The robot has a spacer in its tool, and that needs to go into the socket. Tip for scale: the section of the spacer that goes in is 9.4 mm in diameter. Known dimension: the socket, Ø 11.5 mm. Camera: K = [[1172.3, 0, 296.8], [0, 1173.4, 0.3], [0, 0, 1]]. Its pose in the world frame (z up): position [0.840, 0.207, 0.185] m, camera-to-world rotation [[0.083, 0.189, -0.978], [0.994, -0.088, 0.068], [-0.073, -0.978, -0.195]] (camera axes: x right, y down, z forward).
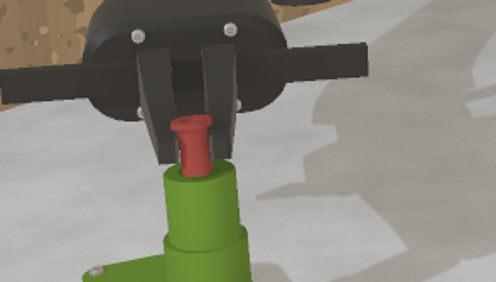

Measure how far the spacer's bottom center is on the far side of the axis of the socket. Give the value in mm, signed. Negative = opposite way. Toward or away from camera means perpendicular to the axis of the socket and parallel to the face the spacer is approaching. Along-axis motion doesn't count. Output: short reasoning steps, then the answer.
Bottom at (197, 172), socket at (199, 170)
Gap along the axis ≈ 1.1 mm
Pushed straight in, it lands at (198, 176)
Its miss has a component of 5.7 px toward the camera
Scale that way ≈ 1.06 px/mm
Offset = 5.7 / 1.06 = 5.4 mm
Answer: -5.4
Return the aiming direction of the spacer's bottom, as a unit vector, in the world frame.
[0.09, 0.04, -1.00]
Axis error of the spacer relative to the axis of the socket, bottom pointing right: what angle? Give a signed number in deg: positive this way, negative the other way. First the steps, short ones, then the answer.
Bottom at (197, 172)
10 mm back along its center line: (193, 141)
If it were straight, that would be at (194, 141)
The difference has a component of 1.2 px left
At about 3.25 px/mm, that's 1.2 / 3.25 = 0.4 mm
Its rear end leans asin(0.4 / 10) = 2° that way, so its bottom points right
Answer: 2
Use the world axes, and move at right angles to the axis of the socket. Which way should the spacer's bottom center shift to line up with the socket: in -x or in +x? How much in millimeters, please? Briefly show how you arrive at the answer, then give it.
Move right ≈ 0.5 mm, along [-0.03, 1.00, 0.00]
Move away from the camera ≈ 5.4 mm, along [-1.00, -0.03, 0.00]
x: 0.5 × -0.03 + 5.4 × -1.0 = -5.4 mm
Answer: -x, 5.4 mm
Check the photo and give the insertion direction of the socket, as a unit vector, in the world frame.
[0.00, 0.00, -1.00]
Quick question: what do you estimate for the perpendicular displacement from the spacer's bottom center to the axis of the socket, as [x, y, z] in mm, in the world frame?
[-5.4, 0.4, 0.0]
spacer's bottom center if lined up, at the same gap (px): (198, 166)
